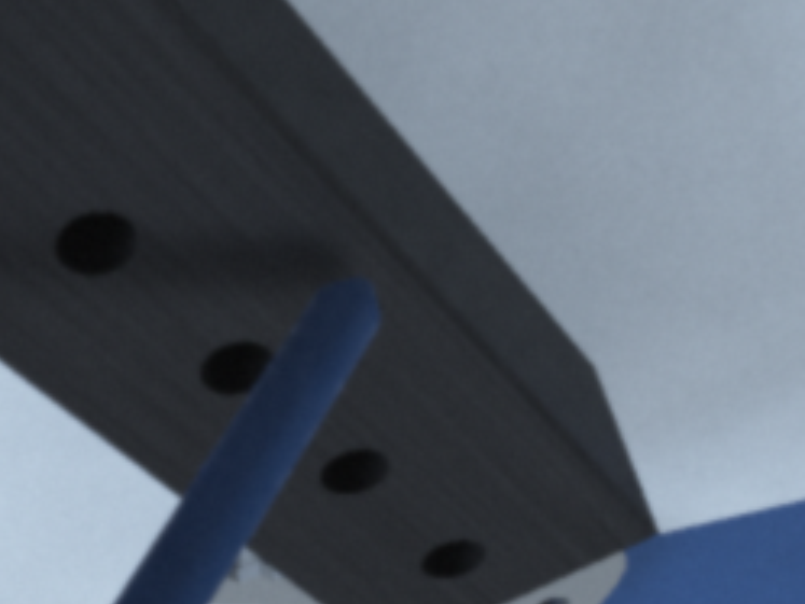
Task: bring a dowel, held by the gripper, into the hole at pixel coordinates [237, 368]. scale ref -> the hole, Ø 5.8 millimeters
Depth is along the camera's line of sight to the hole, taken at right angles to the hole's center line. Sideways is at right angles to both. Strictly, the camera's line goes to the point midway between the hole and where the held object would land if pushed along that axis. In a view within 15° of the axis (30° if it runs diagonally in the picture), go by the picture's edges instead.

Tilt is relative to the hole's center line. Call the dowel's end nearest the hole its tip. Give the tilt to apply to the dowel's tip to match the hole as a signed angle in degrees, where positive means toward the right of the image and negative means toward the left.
-30°
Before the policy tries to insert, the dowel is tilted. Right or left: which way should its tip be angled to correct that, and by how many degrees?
Left, 30 degrees
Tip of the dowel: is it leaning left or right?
Right.
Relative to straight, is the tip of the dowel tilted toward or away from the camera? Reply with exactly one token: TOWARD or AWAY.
AWAY
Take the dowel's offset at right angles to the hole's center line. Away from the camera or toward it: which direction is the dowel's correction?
Away from the camera.
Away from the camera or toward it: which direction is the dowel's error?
Toward the camera.
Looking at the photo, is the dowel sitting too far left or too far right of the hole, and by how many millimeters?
Too far right, 10 mm
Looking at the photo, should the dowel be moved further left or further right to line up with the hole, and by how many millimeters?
Further left, 10 mm
